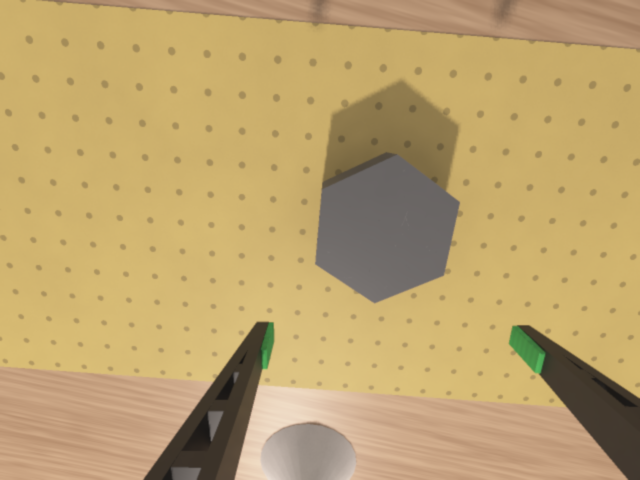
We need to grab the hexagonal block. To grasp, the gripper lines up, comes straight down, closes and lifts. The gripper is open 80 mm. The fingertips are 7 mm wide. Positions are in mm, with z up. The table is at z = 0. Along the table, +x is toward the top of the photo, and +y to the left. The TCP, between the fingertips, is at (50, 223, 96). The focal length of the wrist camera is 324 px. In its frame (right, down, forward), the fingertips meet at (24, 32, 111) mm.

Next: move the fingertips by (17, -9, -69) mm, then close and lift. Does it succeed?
Yes.

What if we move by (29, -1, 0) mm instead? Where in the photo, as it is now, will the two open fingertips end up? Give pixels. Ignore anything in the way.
(274, 249) and (530, 252)
